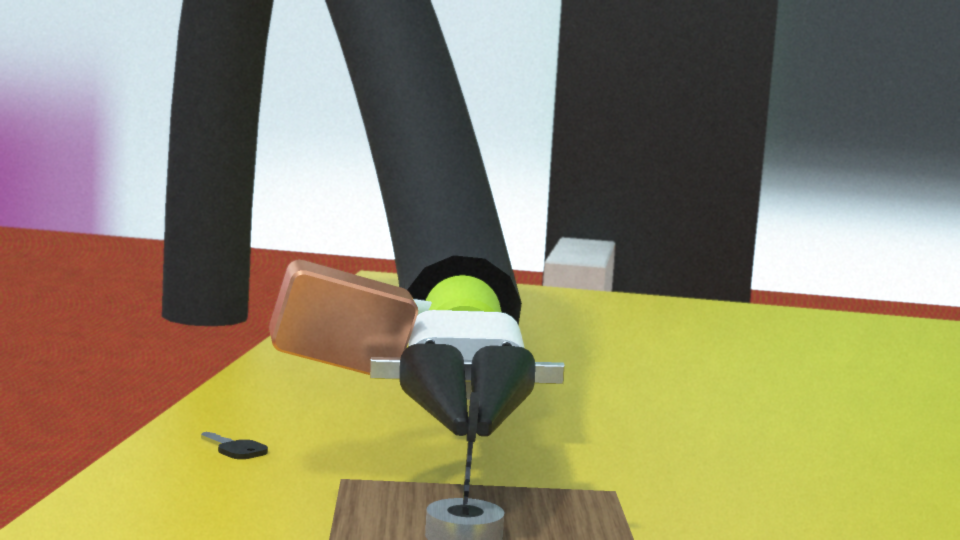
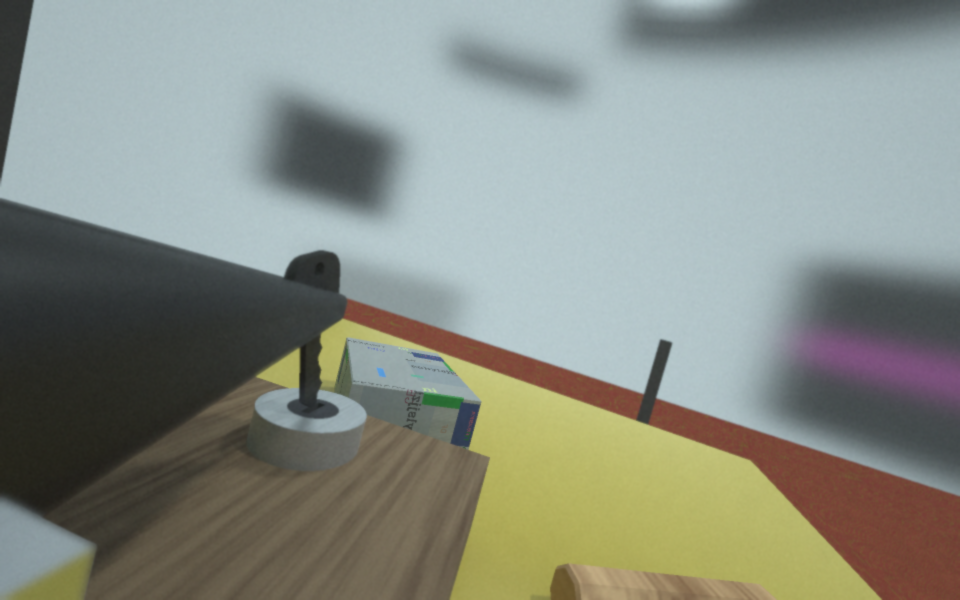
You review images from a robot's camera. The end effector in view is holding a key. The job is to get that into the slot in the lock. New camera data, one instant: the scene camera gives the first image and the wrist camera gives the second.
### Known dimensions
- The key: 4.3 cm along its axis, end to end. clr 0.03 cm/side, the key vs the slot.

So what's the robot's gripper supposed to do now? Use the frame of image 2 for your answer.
Swing the key's upper end 10° to the right and 13° further from the camera, pivoting on its tip. Move the key 1 mm to the right and 2 mm further from the camera. Then slide it straight in.
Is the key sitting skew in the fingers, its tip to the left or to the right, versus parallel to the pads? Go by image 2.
right
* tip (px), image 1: [465, 504]
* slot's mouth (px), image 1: [465, 510]
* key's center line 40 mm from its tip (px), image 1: [474, 400]
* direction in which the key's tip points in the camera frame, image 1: [-0.09, 0.99, -0.10]
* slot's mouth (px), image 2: [313, 408]
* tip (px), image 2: [311, 404]
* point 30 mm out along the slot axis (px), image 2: [338, 306]
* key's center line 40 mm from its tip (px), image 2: [314, 266]
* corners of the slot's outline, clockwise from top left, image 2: [300, 411], [318, 402], [325, 405], [308, 413]
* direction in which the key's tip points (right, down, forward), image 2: [-0.15, 0.94, 0.32]
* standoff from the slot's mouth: 2 mm
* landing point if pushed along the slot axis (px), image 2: [309, 410]
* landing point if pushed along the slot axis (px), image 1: [464, 508]
